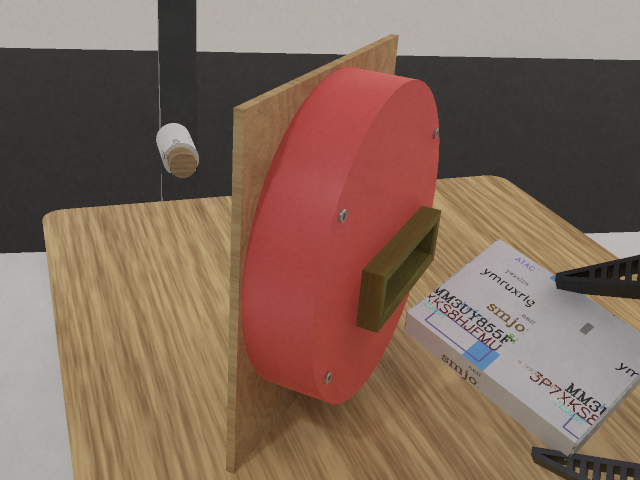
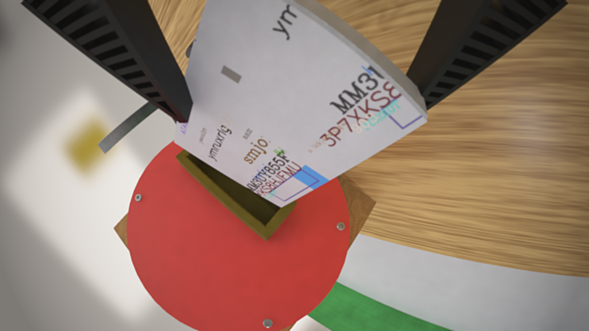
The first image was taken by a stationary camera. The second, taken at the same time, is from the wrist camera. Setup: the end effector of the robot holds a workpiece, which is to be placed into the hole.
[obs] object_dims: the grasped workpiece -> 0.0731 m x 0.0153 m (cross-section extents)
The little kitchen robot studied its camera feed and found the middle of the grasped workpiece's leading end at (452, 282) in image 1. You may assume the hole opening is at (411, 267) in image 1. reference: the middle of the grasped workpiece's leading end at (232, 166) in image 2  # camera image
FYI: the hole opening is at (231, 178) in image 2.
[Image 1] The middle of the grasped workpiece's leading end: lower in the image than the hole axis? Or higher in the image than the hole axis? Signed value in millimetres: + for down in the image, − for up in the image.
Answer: 2.1

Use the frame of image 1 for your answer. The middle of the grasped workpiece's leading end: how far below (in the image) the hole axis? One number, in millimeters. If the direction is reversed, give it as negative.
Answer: 2.1

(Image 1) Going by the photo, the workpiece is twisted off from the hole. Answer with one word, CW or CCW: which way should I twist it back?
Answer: CW

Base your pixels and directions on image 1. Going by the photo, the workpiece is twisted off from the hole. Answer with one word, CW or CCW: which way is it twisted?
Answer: CCW

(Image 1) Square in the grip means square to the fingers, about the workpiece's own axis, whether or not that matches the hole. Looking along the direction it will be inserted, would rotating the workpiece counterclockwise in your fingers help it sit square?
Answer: Yes

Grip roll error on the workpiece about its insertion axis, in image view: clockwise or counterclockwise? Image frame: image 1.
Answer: clockwise

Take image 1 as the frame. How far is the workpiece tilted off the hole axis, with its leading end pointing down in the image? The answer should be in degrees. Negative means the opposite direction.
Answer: -19

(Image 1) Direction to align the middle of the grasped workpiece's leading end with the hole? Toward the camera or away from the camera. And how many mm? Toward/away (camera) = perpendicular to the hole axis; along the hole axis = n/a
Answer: 4.7 mm away

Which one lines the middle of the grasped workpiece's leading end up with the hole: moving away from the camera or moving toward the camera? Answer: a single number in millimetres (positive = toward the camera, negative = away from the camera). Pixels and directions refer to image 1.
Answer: -4.7

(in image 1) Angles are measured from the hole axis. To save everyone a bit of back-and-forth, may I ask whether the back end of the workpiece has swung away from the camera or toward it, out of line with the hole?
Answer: Toward

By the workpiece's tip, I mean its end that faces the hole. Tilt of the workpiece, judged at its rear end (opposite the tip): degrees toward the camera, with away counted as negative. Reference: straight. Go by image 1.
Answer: 11°
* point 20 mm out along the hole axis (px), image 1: (447, 277)
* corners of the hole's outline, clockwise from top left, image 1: (436, 224), (431, 254), (383, 316), (387, 282)
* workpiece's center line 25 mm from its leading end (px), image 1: (490, 310)
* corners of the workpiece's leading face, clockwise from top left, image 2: (188, 126), (287, 188), (280, 206), (175, 142)
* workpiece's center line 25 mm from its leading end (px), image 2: (247, 146)
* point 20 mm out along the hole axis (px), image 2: (228, 164)
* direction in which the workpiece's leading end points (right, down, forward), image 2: [-0.50, 0.40, 0.77]
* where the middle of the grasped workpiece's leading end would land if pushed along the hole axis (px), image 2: (236, 183)
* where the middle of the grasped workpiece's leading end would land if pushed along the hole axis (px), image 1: (408, 270)

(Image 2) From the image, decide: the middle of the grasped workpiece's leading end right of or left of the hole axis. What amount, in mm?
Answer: 2.5 mm right

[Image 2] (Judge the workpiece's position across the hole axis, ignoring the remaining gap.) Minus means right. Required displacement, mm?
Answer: 2.5 mm
